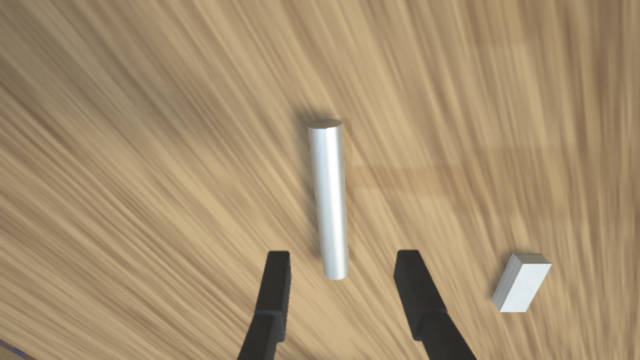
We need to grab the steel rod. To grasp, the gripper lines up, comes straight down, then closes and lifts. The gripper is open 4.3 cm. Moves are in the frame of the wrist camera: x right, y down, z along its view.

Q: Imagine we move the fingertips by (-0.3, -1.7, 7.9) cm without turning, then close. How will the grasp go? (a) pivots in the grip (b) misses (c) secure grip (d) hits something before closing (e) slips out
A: c

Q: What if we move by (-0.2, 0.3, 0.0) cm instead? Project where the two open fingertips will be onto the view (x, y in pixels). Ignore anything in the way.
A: (285, 272) and (389, 271)

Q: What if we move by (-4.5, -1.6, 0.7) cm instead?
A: (189, 223) and (287, 222)

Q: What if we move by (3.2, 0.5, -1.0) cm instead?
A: (374, 286) and (489, 285)

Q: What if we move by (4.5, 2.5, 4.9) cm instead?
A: (374, 280) and (446, 279)

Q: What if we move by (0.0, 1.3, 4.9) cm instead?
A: (299, 260) and (371, 259)

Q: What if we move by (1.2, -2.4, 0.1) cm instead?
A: (318, 205) and (421, 205)
